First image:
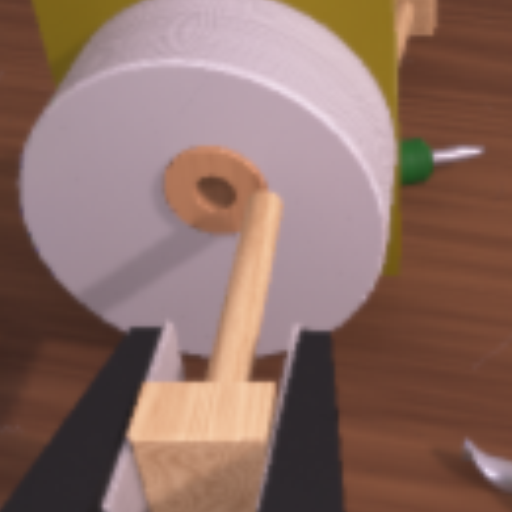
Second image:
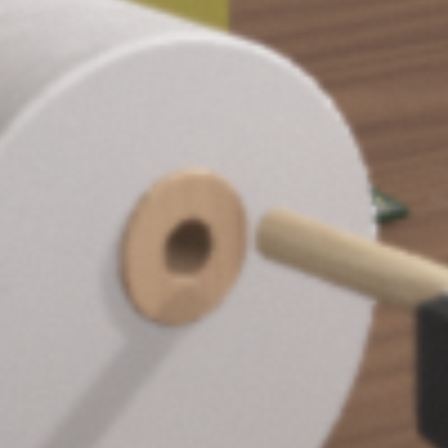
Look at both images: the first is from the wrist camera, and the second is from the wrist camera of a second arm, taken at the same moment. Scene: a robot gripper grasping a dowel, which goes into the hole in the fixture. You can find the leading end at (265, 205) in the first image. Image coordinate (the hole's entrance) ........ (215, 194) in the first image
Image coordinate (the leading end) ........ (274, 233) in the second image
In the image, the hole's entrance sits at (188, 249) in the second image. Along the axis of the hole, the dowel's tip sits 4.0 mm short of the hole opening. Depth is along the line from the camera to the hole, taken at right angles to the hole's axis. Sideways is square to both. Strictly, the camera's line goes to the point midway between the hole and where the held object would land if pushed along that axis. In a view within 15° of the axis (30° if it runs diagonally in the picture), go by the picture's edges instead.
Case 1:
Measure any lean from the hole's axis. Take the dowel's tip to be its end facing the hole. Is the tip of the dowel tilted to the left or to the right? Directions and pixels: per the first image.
The tip is tilted to the left.
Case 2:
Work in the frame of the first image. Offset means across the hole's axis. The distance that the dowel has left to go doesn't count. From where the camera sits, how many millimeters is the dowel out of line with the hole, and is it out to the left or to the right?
8.7 mm, to the right
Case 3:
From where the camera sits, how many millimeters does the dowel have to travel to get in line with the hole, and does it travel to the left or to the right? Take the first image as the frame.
8.7 mm, to the left
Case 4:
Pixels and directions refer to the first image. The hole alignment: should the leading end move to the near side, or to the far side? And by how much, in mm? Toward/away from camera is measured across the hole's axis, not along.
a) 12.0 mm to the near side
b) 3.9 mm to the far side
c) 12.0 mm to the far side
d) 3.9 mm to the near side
b
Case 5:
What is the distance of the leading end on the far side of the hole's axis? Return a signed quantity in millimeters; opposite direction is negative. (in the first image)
-3.9
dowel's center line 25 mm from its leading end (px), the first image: (245, 298)
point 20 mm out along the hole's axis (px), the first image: (191, 263)
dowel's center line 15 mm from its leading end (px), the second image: (361, 266)
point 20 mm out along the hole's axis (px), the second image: (299, 296)
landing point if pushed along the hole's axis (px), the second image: (252, 225)
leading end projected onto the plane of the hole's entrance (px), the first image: (268, 192)
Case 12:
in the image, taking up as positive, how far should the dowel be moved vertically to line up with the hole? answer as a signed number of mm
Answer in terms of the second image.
-5.5 mm
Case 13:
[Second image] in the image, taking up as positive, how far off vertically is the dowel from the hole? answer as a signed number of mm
+5.5 mm
